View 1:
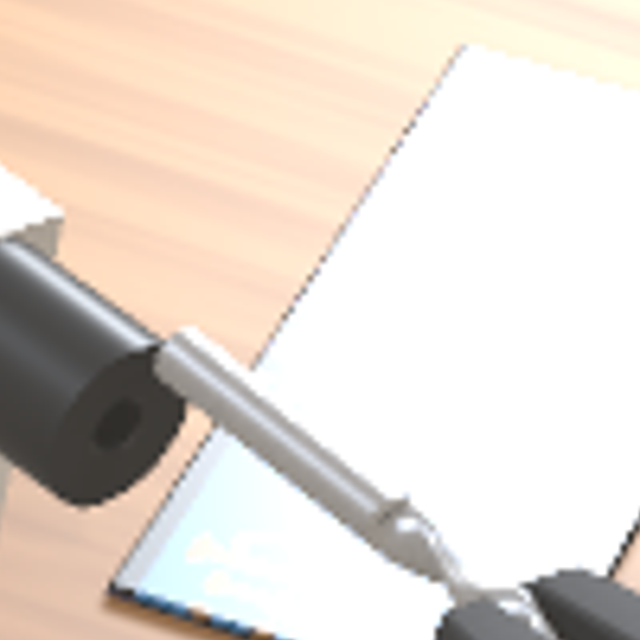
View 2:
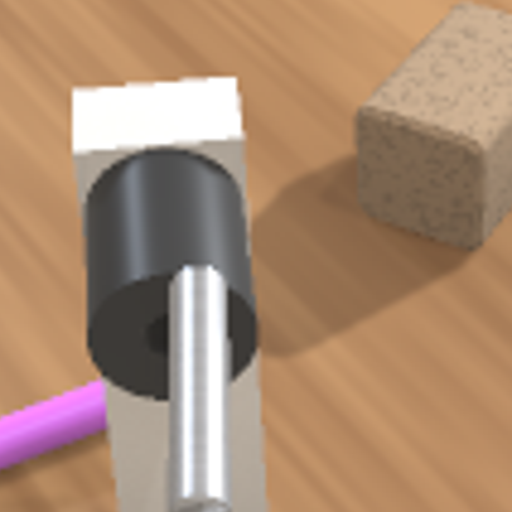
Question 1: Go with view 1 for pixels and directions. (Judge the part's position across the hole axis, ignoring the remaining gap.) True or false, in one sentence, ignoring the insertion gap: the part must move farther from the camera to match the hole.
True, it must move farther from the camera.
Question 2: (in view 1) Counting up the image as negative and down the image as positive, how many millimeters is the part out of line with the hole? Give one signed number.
-7.6 mm
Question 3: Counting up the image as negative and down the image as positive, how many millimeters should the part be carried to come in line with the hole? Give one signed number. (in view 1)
+7.6 mm
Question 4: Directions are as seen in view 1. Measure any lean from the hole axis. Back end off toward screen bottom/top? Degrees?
Toward screen bottom, 2°
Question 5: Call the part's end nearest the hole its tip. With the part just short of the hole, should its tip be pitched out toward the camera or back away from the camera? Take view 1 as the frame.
Out toward the camera
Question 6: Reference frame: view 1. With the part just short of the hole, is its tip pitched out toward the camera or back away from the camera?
Back away from the camera
